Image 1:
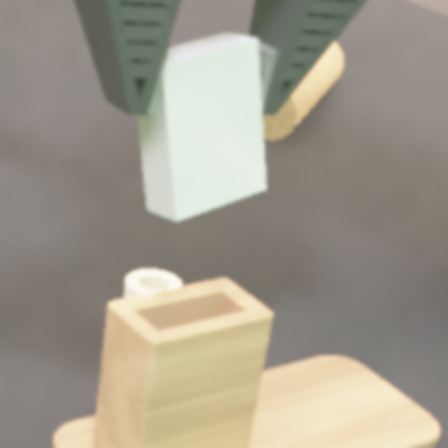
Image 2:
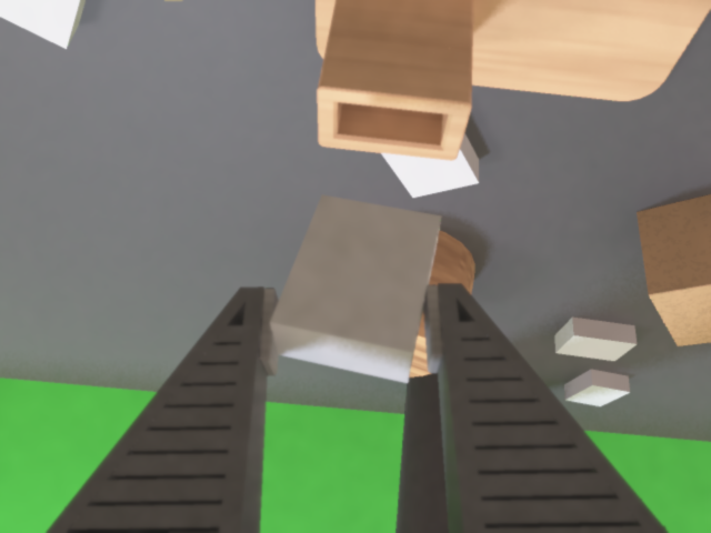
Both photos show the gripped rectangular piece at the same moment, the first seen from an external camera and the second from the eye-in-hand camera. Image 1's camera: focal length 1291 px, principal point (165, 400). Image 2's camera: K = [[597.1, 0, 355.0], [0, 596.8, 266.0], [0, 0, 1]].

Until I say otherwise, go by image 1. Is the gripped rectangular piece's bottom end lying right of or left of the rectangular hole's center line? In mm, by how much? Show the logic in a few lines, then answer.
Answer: Leading end at (207, 199), rectangular hole at (191, 307)
Gap along the axis ≈ 27.2 mm
Pushed straight in, it lands at (191, 307)
Its miss has a component of 0.1 px left
Scale that way ≈ 4.32 px/mm
Offset = 0.1 / 4.32 = 0.0 mm
So: 0.0 mm

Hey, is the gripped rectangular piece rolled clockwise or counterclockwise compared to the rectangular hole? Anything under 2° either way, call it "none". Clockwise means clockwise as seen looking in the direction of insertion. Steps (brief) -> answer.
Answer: Across its leading end, its midline runs from (161, 215) to (250, 184)
Matched to the rectangular hole, that would run from (159, 214) to (252, 184)
So it's rolled about 3° counterclockwise
So: counterclockwise

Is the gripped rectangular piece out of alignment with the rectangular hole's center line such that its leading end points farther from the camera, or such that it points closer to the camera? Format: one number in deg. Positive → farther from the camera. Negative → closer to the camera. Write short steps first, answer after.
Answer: If it were straight, the gripped rectangular piece would be seen about 67° from end-on
It's seen about 70° from end-on
Its tail end leans 70 - 67 = 3° farther from the camera, so its leading end points closer to the camera
So: -3

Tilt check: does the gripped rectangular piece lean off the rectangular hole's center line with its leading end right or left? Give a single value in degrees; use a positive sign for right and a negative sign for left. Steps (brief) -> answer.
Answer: Leading end at (207, 199)
30 mm back along its center line: (196, 63)
If it were straight, that would be at (226, 66)
The difference has a component of 30.2 px left
At about 4.8 px/mm, that's 30.2 / 4.8 = 6.3 mm
Its tail end leans asin(6.3 / 30) = 12° that way, so its leading end points right
So: 12

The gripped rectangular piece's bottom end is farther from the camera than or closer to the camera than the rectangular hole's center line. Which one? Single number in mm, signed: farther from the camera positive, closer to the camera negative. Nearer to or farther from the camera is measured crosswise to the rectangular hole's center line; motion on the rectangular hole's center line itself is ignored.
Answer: 0.0
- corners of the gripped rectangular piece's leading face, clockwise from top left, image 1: (147, 210), (235, 179), (266, 189), (176, 221)
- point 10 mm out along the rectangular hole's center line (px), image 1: (197, 269)
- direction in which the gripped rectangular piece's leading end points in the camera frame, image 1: [0.09, 0.87, 0.48]
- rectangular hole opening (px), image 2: (390, 127)
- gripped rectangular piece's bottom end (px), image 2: (379, 222)
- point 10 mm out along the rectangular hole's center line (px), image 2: (386, 160)
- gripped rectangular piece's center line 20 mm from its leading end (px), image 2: (357, 296)
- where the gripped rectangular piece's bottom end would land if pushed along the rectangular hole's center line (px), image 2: (390, 127)

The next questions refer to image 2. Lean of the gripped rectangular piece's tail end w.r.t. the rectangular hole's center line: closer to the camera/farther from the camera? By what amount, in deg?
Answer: 10° closer

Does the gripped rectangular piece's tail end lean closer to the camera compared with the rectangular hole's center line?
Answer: yes
